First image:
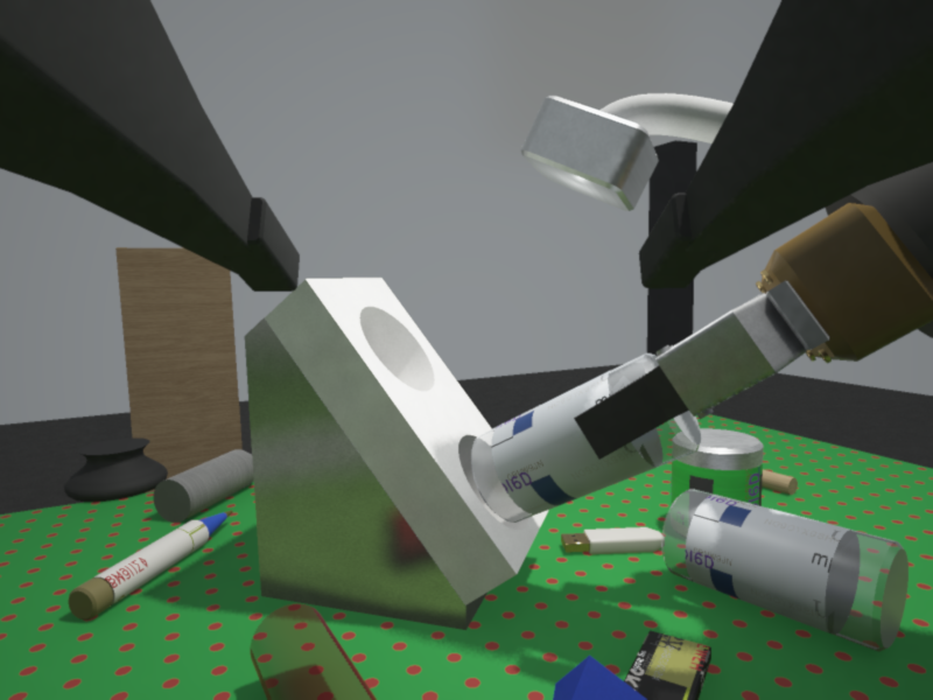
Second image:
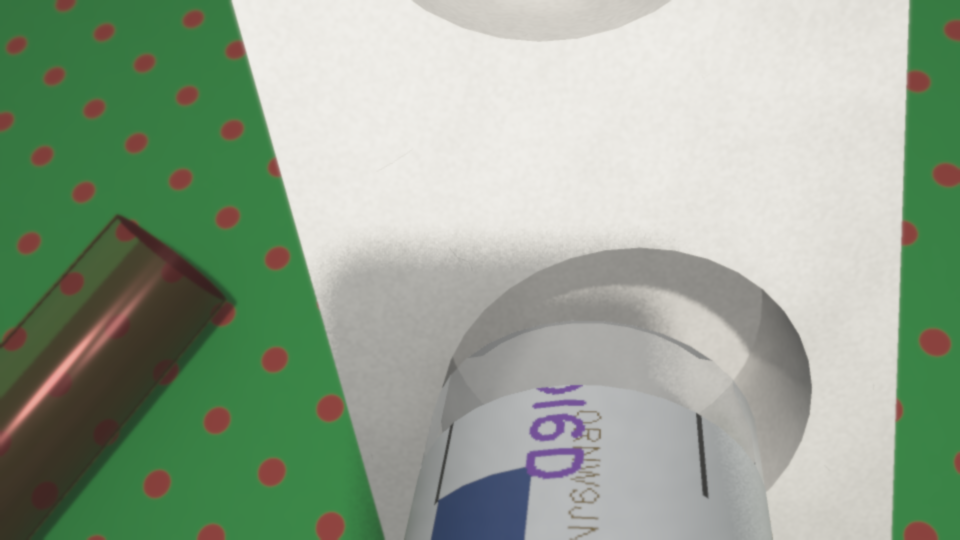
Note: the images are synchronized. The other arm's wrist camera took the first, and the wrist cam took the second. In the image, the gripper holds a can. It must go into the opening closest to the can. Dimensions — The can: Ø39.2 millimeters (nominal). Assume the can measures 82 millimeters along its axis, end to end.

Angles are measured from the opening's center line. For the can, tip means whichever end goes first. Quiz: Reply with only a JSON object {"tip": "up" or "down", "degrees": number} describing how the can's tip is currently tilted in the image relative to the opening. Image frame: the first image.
{"tip": "up", "degrees": 9}
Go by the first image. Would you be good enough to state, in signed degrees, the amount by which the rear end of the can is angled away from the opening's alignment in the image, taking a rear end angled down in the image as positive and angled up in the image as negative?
+9°
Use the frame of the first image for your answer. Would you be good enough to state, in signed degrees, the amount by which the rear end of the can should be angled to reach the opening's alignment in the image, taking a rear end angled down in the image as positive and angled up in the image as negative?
-9°
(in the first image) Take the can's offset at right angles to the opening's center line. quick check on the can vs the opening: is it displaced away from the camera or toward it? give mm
toward the camera, 5 mm
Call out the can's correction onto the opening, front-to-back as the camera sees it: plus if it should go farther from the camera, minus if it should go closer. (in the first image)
+5 mm
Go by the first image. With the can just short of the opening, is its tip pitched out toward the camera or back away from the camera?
Back away from the camera
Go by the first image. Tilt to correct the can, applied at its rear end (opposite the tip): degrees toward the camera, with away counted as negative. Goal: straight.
-8°
